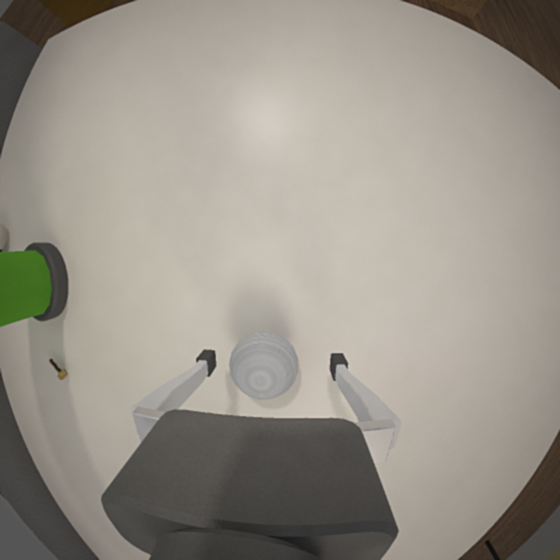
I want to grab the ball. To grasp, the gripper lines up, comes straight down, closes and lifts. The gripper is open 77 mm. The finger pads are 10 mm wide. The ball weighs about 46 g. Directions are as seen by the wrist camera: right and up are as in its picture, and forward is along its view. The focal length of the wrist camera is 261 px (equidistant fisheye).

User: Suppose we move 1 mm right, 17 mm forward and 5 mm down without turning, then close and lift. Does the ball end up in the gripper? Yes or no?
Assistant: Yes

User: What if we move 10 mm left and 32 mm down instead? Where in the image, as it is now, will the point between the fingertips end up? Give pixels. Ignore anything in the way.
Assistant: (259, 402)

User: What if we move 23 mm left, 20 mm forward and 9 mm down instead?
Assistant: (243, 364)

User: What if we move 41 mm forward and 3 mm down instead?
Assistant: (273, 349)
